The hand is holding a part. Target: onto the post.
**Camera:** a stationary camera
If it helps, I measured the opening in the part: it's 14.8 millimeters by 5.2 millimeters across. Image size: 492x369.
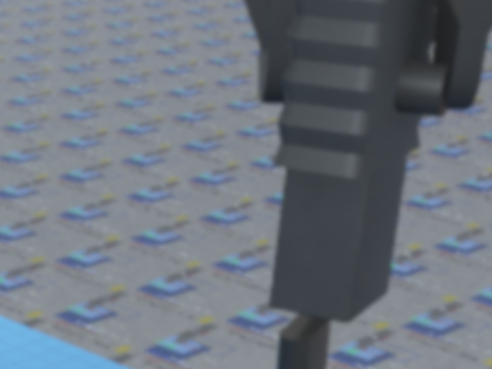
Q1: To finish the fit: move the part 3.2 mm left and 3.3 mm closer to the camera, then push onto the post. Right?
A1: Not yet. Swing the part's upper end 2.2° left and 4.9° closer to the camera, pivoting on its bottom. Then make that move, and push it straight on.
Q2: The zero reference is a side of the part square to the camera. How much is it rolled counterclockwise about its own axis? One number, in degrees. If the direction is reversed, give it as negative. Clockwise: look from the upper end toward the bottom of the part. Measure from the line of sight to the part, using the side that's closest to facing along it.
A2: -14.7
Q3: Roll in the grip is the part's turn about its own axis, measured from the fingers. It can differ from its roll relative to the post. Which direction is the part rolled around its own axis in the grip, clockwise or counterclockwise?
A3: clockwise
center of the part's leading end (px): [329, 300]
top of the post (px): [305, 324]
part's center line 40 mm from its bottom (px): [364, 44]
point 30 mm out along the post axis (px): [322, 137]
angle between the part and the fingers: 5.4°
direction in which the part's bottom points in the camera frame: [-0.06, 0.96, 0.27]
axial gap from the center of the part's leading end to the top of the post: 3.2 mm
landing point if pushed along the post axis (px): [327, 319]
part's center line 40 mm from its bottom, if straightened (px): [353, 46]
